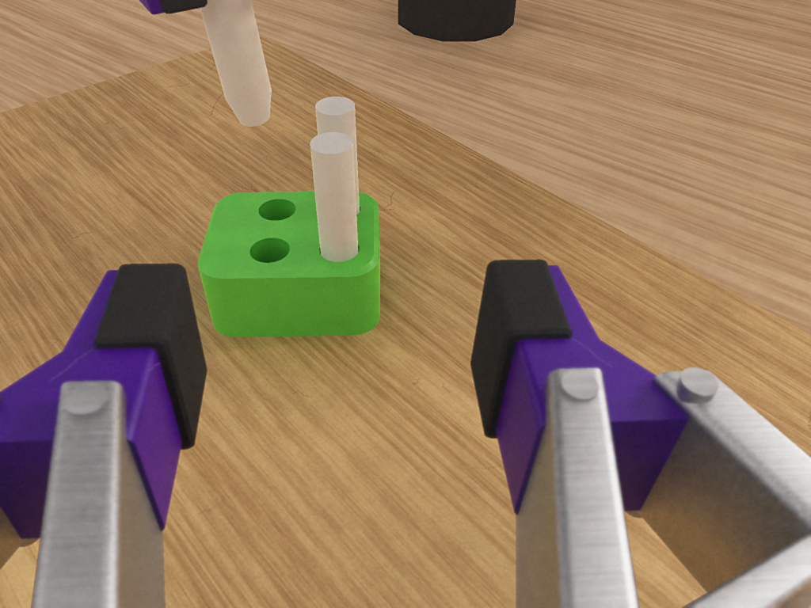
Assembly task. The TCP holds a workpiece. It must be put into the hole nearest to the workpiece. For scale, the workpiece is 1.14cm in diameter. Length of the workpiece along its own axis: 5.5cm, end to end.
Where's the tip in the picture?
x=254, y=118

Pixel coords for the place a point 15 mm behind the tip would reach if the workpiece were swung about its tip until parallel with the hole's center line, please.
x=245, y=60

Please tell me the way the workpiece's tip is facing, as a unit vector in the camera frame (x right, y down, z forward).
[0.07, 0.69, 0.72]

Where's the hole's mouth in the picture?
x=269, y=250

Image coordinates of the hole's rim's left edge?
x=249, y=252

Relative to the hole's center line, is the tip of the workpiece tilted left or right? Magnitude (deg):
5 degrees right

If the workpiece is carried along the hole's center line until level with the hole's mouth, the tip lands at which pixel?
x=276, y=257

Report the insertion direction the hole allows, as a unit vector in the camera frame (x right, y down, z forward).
[-0.01, 0.73, 0.68]

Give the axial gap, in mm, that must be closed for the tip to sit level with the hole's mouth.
46 mm

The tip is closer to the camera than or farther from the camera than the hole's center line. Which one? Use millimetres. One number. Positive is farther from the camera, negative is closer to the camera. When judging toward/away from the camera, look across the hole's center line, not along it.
-4

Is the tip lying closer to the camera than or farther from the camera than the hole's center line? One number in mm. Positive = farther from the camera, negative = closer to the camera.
-4
